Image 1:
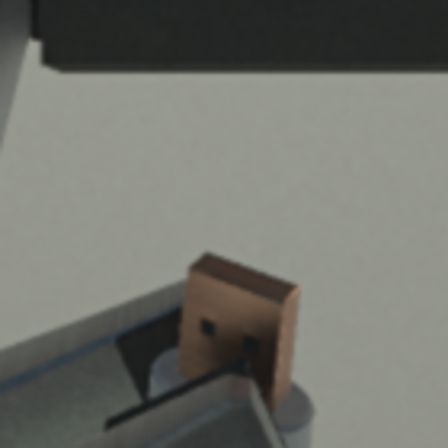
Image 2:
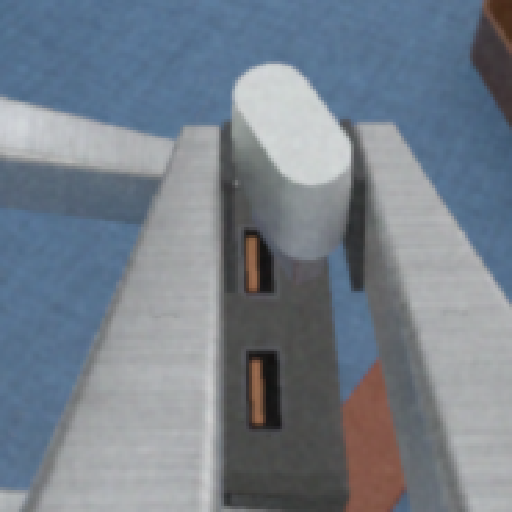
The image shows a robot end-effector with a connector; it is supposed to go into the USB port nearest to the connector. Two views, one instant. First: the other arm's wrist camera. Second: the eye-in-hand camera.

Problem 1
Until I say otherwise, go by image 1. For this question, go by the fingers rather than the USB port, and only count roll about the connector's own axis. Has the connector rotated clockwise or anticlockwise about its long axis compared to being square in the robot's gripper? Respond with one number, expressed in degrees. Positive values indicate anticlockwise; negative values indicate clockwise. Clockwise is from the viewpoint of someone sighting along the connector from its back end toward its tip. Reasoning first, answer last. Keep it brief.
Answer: Across its tip, its midline runs from (196, 257) to (293, 294)
Square in the fingers, that would run from (189, 270) to (298, 281)
So it's rolled about 28° anticlockwise
So: 28

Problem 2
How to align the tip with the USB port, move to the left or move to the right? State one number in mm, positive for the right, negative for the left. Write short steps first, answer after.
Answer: Tip at (244, 275), USB port at (185, 41)
Gap along the axis ≈ 27.2 mm
Pushed straight in, it lands at (244, 39)
Its miss has a component of 59.0 px to the right
Scale that way ≈ 9.33 px/mm
Offset = 59.0 / 9.33 = 6.3 mm
So: -6.3

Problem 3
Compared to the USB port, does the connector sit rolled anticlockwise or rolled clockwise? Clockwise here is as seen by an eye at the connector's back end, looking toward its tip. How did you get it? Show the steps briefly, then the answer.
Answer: Across its tip, its midline runs from (196, 257) to (293, 294)
Matched to the USB port, that would run from (189, 270) to (298, 281)
So it's rolled about 28° anticlockwise
So: anticlockwise

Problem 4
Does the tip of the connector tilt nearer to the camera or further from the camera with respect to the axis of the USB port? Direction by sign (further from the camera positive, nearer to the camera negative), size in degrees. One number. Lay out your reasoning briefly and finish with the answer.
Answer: Tip at (244, 275)
10 mm back along its center line: (234, 365)
If it were straight, that would be at (243, 359)
The difference has a component of 6.8 px nearer to the camera
At about 6.31 px/mm, that's 6.8 / 6.31 = 1.1 mm
Its back end leans asin(1.1 / 10) = 6° that way, so its tip points further from the camera
So: 6
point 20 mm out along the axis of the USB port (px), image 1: (186, 216)
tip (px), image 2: (286, 244)
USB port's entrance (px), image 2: (263, 389)
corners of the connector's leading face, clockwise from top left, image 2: (250, 217), (278, 203), (323, 273), (294, 288)
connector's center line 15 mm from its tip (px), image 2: (288, 186)
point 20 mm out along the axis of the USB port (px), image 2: (279, 314)
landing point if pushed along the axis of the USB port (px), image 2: (264, 349)
